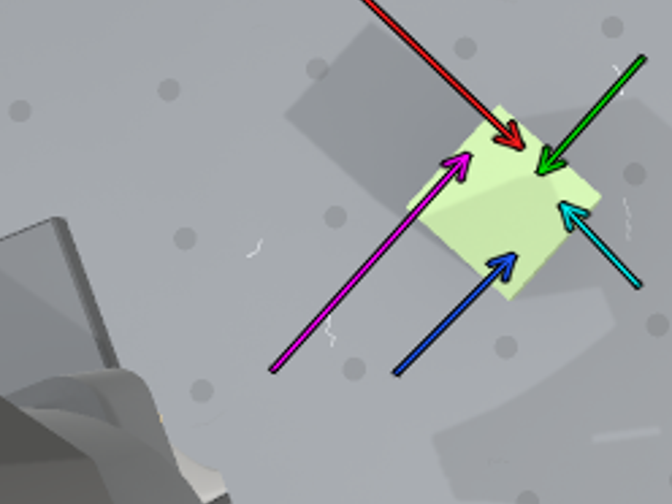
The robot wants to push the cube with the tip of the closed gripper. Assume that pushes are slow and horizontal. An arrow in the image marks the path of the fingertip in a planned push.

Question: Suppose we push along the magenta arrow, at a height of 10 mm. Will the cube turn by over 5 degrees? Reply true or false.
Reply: true
